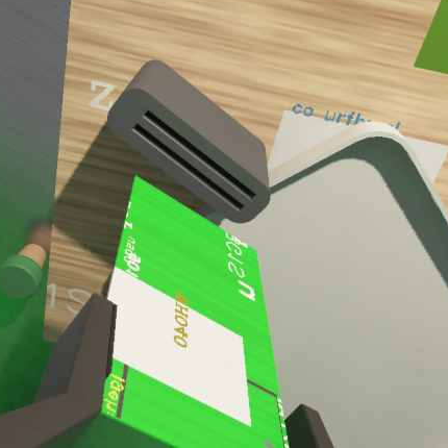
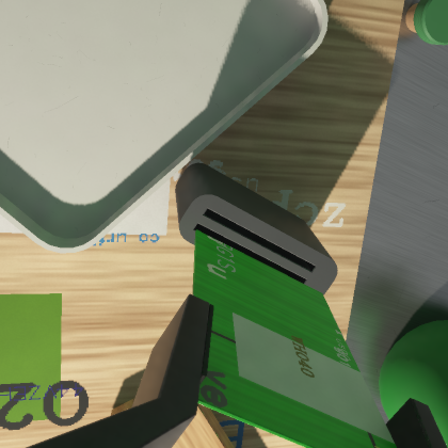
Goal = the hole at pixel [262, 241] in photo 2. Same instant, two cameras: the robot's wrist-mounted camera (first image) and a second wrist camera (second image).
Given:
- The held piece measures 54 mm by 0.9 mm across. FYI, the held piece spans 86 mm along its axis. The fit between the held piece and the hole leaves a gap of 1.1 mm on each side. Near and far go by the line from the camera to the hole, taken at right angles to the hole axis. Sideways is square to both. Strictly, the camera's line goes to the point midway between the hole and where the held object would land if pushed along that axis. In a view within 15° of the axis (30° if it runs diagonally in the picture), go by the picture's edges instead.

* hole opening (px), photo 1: (189, 168)
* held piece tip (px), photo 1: (197, 214)
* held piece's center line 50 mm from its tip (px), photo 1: (197, 321)
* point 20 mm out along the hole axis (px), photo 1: (184, 192)
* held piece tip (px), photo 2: (261, 263)
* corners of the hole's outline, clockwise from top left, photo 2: (207, 208), (315, 266), (312, 271), (203, 214)
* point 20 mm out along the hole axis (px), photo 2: (272, 263)
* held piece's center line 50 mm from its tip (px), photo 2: (281, 342)
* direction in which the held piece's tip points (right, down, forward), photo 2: [-0.14, -0.22, 0.96]
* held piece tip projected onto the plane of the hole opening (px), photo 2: (248, 233)
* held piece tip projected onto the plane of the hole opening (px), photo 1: (203, 180)

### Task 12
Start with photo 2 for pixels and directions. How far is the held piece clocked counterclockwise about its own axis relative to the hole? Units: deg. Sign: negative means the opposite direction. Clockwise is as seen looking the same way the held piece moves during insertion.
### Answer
2.2

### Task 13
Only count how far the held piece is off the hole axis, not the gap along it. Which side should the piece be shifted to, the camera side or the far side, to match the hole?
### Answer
The far side, 6.4 mm.

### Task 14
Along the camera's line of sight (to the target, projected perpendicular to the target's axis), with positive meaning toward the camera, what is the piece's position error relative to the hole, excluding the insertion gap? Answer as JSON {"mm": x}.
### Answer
{"mm": 6.4}

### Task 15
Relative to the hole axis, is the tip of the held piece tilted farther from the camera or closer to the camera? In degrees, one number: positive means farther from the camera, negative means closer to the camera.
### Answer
4.5

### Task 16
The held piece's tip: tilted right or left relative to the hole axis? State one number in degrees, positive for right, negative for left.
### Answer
3.6

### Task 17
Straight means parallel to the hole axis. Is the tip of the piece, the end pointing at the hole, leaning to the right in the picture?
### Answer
Yes

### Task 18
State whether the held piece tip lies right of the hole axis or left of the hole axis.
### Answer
left

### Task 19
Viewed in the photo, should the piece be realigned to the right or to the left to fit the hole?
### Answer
Right

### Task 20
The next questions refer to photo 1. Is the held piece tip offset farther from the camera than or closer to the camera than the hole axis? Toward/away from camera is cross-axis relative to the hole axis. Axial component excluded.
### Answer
farther

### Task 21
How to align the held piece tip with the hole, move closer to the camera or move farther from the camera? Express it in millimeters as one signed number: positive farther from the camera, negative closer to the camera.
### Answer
-4.0

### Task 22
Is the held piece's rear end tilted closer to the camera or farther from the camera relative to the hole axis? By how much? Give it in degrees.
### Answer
farther, 2.5°

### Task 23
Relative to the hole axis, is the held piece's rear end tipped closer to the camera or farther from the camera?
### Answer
farther
